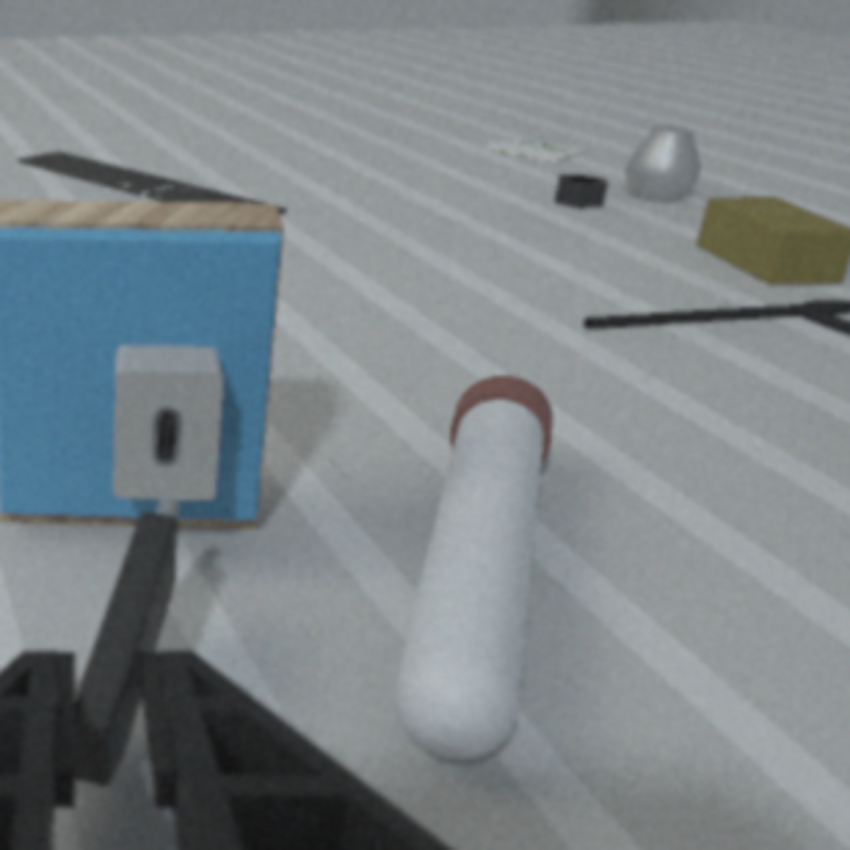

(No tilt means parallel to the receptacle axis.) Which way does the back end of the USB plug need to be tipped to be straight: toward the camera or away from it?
The back end needs to be tipped toward the camera.

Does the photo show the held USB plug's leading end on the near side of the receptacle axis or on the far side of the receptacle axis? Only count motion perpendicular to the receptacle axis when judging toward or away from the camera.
Far side

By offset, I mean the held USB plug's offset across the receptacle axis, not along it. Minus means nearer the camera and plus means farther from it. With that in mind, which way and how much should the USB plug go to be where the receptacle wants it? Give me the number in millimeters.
-7 mm

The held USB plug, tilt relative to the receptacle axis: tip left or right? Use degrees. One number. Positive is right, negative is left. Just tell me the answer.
+14

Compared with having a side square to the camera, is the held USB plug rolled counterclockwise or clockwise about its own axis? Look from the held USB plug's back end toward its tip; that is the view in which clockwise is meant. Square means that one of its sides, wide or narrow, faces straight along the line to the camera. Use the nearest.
Counterclockwise
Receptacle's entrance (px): (166, 437)
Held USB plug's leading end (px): (169, 514)
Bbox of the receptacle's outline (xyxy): [156, 411, 177, 462]
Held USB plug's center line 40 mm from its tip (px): (98, 733)
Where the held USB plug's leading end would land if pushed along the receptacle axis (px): (167, 475)
